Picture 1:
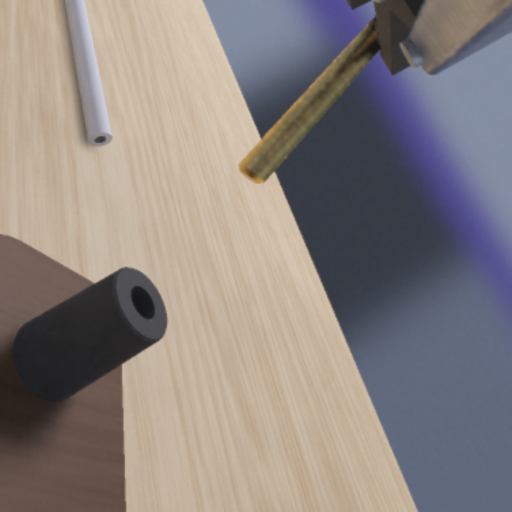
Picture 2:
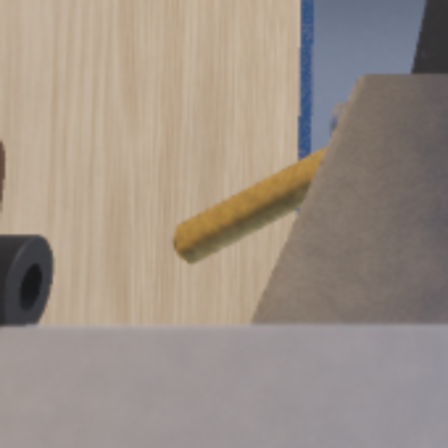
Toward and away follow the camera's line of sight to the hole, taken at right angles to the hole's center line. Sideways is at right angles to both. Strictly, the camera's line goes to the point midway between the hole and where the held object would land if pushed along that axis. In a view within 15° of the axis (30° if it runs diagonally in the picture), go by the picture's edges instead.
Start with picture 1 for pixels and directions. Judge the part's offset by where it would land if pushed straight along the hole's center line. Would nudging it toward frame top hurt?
Yes
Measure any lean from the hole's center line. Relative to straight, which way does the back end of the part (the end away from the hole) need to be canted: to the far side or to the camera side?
Camera side
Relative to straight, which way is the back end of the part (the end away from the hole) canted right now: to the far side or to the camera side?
Far side
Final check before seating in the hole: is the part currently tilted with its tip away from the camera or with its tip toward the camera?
It is tilted with its tip 17° toward the camera.
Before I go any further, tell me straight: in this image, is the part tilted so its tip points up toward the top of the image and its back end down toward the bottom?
No
